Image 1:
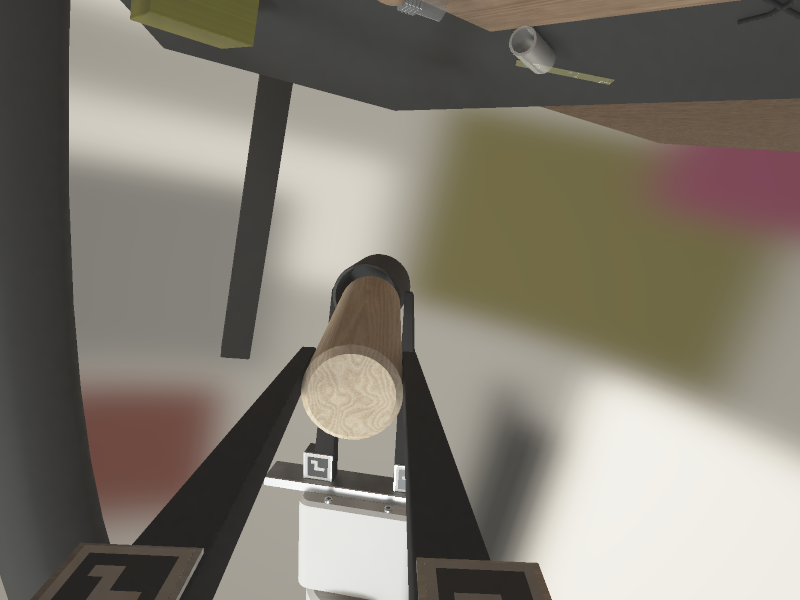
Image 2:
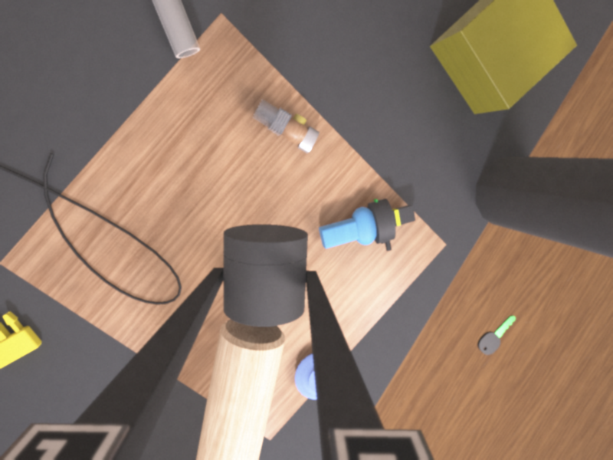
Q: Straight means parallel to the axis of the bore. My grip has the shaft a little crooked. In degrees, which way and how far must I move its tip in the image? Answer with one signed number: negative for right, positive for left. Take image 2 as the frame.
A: 10°
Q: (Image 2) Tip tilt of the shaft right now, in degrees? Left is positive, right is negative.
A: -10°
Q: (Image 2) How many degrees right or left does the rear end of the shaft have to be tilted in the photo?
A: 10° right.
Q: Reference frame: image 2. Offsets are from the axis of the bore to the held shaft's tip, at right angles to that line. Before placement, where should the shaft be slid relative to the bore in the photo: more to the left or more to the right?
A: It should be slid more to the right.
